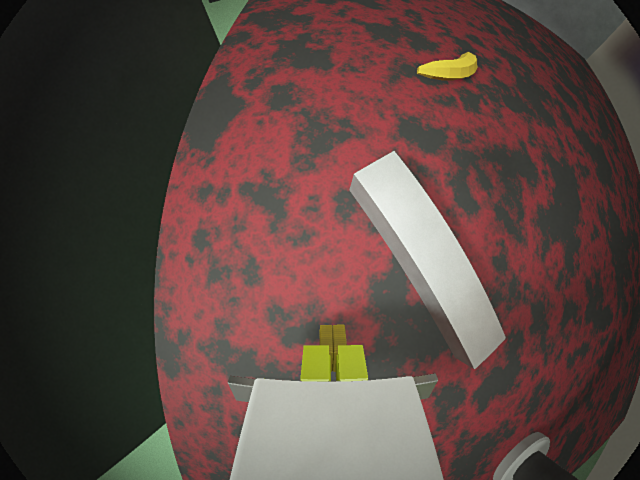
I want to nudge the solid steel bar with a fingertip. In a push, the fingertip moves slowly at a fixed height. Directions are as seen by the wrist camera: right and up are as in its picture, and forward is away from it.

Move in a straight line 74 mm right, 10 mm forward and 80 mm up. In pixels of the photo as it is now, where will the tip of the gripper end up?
(427, 222)

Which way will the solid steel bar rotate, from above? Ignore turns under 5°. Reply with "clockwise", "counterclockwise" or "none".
clockwise

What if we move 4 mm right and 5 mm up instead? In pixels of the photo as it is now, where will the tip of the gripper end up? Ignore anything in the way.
(337, 329)

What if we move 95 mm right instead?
(451, 325)

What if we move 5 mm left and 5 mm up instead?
(325, 328)

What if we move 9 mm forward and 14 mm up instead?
(331, 313)

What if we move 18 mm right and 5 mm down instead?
(356, 341)
